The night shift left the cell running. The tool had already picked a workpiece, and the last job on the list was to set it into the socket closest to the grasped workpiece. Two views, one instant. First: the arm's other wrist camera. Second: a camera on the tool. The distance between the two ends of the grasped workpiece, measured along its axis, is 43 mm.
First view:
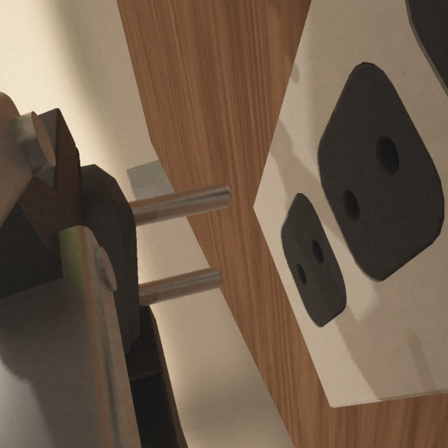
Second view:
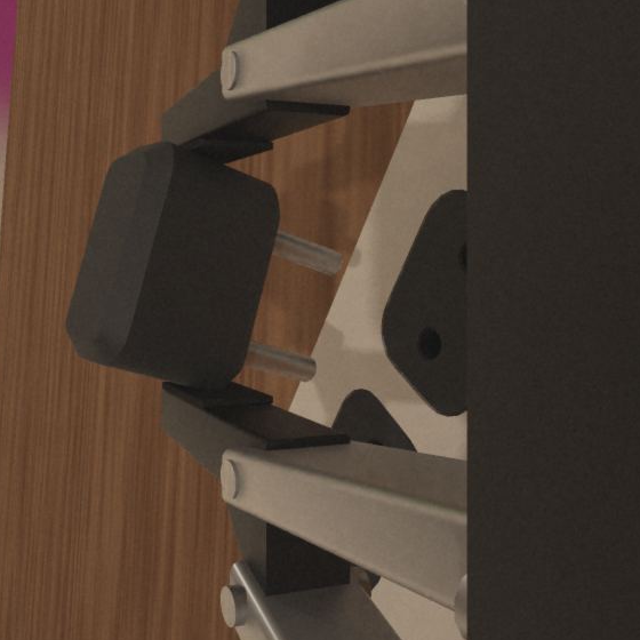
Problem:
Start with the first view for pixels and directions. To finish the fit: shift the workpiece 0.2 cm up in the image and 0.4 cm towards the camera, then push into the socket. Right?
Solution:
No. Swing the workpiece's tail end 4.0 degrees down in the image and 12.4 degrees away from the camera, pivoting on its tip. Turn it 29.5 degrees clockwise, as seen from its tail end. Then make that move, and slide it straight in.
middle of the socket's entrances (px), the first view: [367, 183]
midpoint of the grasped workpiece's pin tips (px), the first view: [222, 238]
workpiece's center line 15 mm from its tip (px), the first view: [145, 255]
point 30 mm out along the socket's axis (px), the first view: [199, 234]
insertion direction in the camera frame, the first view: [0.96, -0.29, -0.05]
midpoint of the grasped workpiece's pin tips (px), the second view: [322, 316]
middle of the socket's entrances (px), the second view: [449, 301]
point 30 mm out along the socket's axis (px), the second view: [309, 289]
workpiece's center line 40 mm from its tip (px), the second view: [121, 251]
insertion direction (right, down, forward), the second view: [0.92, 0.09, 0.37]
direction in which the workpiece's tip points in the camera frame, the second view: [0.84, 0.28, 0.46]
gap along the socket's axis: 2.6 cm
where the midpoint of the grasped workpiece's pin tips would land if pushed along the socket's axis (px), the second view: [439, 325]
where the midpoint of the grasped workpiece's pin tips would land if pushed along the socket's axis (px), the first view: [359, 197]
